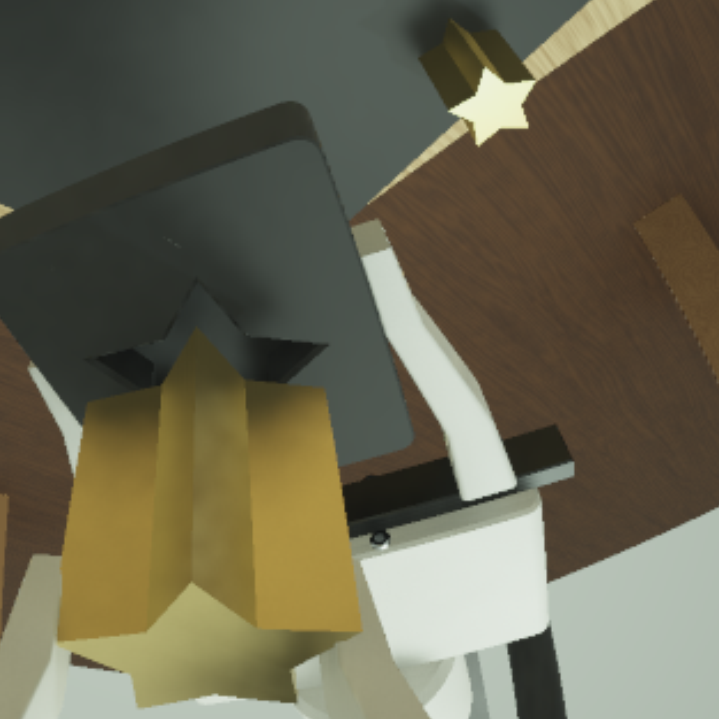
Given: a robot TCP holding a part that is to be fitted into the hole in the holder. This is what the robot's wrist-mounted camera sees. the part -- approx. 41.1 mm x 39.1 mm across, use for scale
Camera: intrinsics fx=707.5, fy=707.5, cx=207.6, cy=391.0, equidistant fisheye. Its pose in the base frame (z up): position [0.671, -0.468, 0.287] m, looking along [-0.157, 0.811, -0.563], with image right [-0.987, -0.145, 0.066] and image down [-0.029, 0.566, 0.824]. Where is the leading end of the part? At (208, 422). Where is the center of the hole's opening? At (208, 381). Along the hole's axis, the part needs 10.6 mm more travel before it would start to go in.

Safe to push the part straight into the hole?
Yes. It's lined up and straight, so push it straight in.

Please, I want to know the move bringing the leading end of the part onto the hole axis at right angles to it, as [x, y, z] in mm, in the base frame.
[0.0, -0.1, 0.0]

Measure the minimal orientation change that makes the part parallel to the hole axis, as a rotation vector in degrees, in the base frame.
[0, 0, 0]

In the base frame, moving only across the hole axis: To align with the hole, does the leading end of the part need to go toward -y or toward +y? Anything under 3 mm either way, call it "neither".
neither

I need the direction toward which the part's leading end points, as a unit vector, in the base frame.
[-0.10, 0.21, -0.97]

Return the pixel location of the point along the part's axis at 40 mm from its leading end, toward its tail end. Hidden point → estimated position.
(207, 623)

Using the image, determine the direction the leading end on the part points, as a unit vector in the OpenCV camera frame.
[0.00, -0.68, 0.73]

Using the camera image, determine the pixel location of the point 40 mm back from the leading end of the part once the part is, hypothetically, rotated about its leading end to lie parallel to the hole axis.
(206, 624)

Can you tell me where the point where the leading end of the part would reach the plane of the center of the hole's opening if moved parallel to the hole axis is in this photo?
(208, 381)
